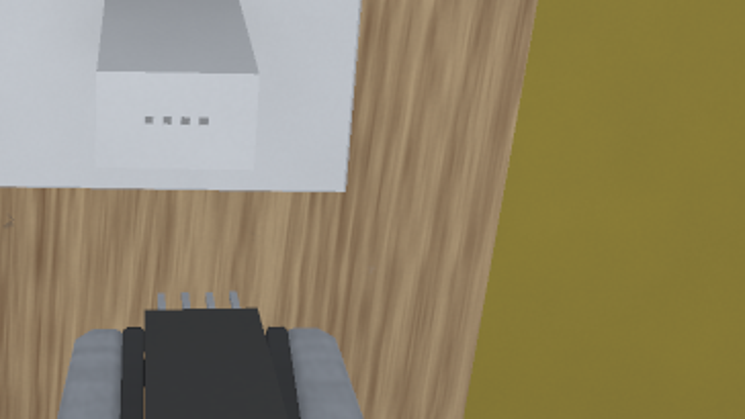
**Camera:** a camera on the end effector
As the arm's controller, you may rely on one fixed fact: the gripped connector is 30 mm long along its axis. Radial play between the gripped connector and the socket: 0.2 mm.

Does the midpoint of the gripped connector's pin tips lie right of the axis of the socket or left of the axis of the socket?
right

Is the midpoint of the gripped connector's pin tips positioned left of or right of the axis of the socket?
right

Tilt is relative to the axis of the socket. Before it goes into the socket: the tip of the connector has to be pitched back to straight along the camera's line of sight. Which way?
Toward the lens

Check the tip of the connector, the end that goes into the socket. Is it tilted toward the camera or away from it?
Away from it

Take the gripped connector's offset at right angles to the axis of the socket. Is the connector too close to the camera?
No.

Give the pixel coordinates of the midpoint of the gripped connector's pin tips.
(197, 295)

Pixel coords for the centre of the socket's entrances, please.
(176, 121)

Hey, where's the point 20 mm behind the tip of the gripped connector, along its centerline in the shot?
(212, 413)

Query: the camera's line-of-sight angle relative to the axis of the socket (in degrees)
30.8°

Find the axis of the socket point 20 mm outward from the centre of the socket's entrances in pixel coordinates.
(182, 214)

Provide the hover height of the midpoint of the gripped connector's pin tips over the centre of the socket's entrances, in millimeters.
29 mm
